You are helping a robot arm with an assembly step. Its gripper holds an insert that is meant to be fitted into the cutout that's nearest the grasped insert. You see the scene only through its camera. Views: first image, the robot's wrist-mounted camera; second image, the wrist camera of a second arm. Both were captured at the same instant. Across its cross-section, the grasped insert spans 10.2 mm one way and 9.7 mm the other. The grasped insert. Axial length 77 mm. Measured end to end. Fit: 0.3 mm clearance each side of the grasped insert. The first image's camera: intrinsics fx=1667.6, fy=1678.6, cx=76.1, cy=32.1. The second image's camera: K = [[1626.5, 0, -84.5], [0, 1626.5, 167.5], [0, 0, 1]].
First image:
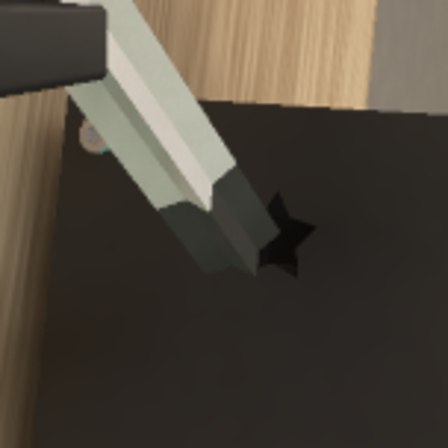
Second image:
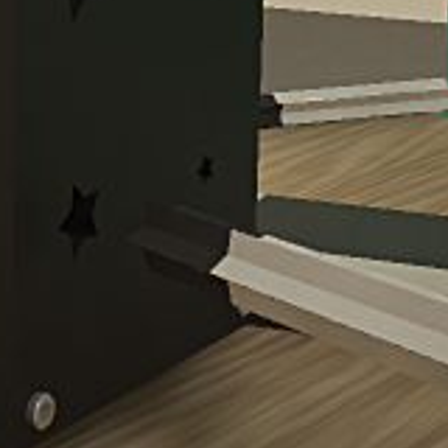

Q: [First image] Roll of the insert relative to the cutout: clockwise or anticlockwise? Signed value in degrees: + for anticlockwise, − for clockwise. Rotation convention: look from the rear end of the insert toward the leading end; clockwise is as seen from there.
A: 2.2
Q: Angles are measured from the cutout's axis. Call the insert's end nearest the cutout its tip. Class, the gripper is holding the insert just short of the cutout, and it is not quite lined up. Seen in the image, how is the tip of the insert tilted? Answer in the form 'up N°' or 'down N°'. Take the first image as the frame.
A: down 22.5°
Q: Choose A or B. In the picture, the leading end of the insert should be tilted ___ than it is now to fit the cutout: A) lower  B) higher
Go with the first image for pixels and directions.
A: B
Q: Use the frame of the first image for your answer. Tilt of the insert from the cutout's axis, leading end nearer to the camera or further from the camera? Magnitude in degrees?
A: Further, 0.1°
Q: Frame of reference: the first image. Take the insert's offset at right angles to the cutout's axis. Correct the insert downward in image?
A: No
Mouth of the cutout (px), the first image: (274, 237)
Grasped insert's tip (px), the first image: (237, 242)
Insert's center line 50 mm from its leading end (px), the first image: (86, 25)
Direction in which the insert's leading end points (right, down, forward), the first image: [0.37, 0.51, 0.78]
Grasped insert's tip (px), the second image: (157, 233)
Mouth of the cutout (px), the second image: (80, 219)
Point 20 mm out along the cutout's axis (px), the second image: (204, 241)
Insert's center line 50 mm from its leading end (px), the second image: (428, 333)
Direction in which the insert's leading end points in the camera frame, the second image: [-0.49, -0.19, 0.85]
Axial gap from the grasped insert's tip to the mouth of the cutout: 11.9 mm
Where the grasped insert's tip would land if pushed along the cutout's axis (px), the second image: (84, 220)
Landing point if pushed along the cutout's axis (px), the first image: (270, 245)
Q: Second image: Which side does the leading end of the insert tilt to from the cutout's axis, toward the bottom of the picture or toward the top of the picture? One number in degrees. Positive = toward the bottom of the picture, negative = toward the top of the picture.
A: -6.7
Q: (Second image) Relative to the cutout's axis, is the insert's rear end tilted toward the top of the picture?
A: No
